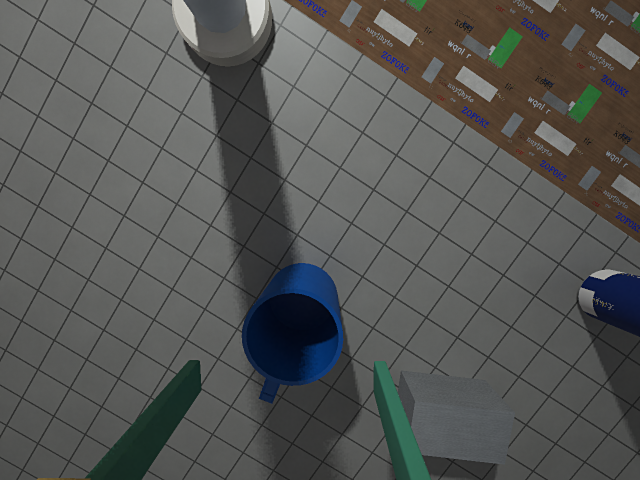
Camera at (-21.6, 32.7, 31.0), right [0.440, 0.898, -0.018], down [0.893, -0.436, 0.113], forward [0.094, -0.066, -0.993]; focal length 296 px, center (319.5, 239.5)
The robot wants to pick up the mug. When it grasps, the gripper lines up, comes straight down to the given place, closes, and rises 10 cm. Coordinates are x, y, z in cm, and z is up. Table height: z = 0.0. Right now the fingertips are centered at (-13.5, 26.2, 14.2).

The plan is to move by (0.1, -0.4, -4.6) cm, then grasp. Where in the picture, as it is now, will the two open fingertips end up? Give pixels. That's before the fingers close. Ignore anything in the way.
(222, 343) and (359, 344)

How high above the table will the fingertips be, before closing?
9.5 cm

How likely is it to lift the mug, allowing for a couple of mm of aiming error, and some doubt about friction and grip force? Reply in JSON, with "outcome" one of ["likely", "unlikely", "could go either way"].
{"outcome": "could go either way"}
